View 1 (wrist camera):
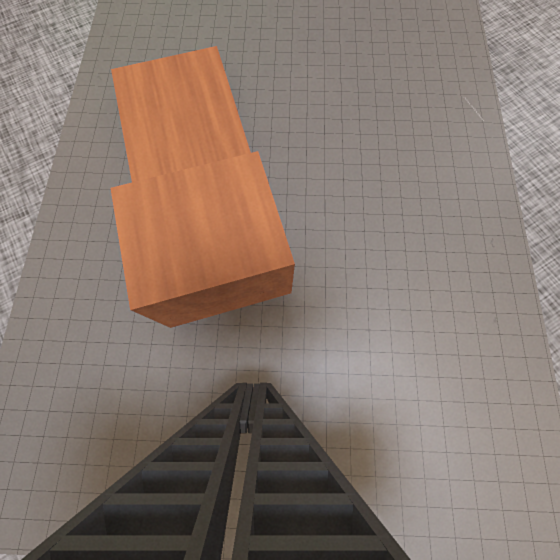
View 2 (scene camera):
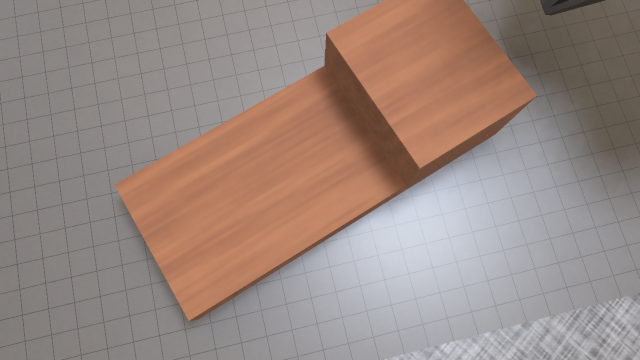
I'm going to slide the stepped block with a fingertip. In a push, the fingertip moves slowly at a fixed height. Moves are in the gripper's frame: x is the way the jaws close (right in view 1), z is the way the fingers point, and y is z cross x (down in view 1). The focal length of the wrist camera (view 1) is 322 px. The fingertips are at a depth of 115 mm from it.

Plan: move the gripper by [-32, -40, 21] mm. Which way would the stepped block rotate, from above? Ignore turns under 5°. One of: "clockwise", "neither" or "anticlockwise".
clockwise
